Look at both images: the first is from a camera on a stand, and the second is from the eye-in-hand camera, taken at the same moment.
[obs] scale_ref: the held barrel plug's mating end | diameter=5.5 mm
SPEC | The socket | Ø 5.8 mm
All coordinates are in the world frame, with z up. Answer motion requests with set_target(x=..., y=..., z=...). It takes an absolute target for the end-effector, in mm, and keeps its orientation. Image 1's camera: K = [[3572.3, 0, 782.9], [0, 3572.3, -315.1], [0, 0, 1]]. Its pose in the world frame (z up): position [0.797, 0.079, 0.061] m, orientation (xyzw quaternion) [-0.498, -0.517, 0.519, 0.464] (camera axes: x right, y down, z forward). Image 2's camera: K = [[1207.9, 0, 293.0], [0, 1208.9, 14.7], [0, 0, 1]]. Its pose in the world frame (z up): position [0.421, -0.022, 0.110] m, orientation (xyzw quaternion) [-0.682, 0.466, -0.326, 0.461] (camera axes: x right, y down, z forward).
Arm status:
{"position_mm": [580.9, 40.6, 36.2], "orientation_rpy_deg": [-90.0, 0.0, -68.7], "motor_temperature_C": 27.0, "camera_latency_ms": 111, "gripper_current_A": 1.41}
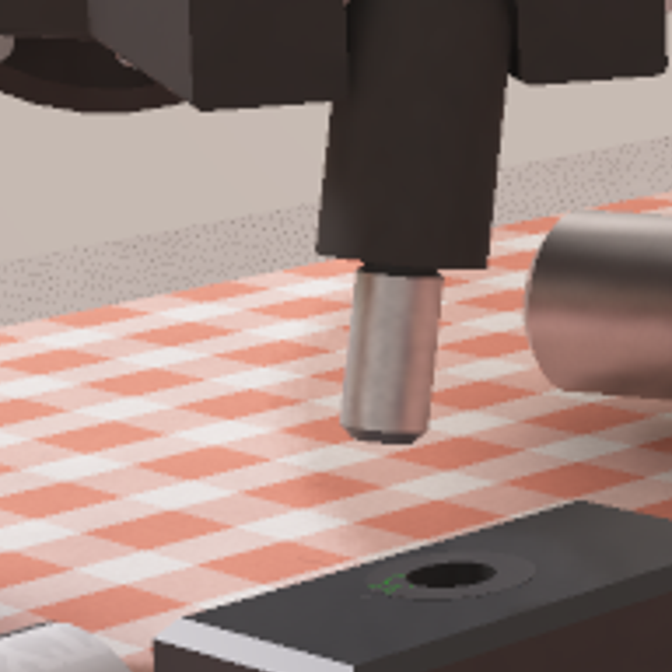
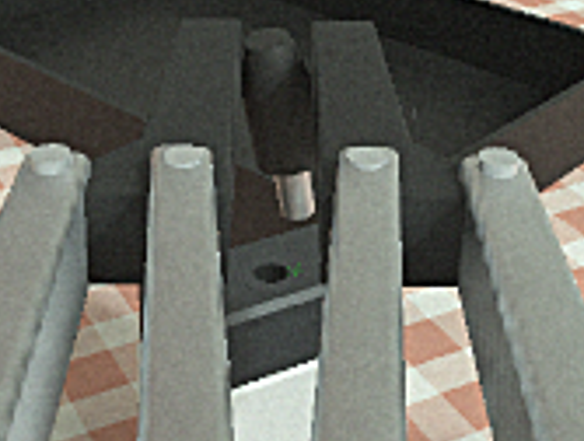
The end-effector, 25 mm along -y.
set_target(x=580.9, y=15.6, z=36.2)
